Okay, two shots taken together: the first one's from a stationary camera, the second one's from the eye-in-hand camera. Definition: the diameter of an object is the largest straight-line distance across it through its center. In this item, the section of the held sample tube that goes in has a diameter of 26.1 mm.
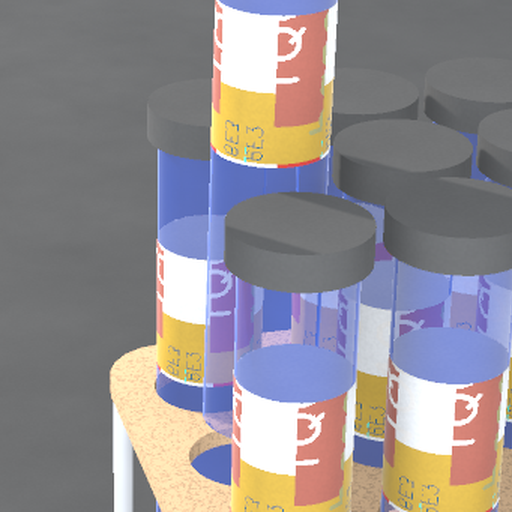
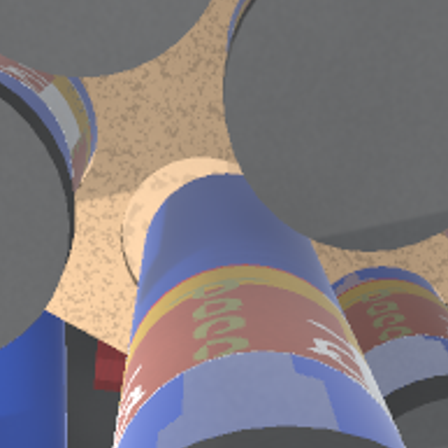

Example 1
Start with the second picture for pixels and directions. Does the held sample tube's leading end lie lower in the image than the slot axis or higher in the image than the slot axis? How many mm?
lower, 0.1 mm
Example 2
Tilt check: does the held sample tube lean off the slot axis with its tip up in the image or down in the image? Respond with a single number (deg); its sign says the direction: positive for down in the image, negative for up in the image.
1
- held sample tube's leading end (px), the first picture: [258, 417]
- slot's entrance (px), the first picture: [246, 456]
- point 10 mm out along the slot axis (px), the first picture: [247, 419]
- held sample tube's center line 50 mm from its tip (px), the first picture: [267, 221]
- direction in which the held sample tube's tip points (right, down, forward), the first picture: [-0.03, 0.92, 0.38]
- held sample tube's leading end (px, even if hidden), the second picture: [227, 257]
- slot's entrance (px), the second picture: [203, 241]
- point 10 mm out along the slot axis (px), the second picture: [204, 254]
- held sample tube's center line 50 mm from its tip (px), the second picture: [238, 340]
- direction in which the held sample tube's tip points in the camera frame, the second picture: [-0.10, -0.39, 0.92]
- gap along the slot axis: 11.9 mm
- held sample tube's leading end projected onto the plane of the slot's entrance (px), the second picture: [225, 241]
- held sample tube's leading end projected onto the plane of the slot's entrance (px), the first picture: [257, 462]
